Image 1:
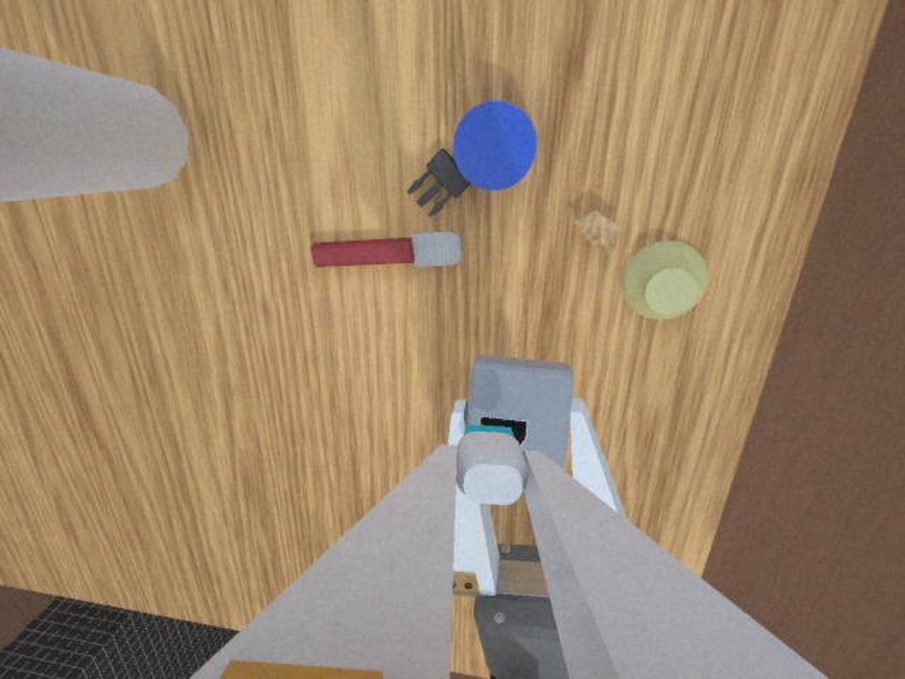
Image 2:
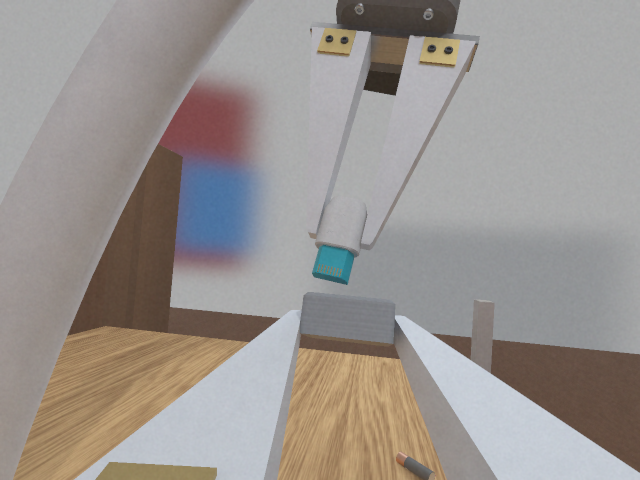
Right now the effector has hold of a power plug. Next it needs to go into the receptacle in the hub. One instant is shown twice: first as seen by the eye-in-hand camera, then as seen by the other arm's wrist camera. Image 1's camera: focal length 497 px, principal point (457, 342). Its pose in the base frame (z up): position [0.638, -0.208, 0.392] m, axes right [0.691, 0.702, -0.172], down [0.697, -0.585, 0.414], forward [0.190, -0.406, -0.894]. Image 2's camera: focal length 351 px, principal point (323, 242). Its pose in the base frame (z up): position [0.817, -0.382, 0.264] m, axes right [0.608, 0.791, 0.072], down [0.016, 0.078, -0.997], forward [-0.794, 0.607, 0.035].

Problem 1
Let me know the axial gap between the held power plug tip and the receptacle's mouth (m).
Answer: 0.0083 m
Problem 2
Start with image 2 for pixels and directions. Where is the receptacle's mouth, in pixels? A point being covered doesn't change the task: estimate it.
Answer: (338, 298)
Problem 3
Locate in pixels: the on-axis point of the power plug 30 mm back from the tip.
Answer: (345, 215)
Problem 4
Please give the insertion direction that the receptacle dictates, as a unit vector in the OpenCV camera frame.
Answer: [-0.12, 0.95, -0.30]
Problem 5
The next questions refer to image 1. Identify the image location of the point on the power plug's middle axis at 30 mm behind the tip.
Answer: (491, 474)
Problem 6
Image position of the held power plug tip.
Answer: (486, 439)
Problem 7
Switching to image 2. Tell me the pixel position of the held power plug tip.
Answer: (329, 278)
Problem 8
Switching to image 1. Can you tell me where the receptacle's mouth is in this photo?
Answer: (502, 433)
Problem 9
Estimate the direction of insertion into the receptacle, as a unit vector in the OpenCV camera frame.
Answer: [0.15, -0.16, 0.98]
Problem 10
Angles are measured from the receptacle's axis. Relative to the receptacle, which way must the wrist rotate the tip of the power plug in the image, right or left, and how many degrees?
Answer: Right, 8 degrees
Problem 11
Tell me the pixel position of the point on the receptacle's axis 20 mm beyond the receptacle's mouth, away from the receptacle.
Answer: (498, 454)
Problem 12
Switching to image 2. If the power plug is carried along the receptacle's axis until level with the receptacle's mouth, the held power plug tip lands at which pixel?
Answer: (327, 297)
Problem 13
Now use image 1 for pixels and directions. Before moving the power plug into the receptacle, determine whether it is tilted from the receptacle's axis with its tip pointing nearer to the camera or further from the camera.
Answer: further
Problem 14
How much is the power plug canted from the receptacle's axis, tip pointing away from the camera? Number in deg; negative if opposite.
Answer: 3
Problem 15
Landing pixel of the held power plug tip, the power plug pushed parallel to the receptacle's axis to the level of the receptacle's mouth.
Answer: (488, 431)
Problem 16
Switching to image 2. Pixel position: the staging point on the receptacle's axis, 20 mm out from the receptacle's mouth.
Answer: (343, 252)
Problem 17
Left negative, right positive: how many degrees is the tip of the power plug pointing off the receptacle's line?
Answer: -8°
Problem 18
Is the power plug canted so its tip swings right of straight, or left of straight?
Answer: Left
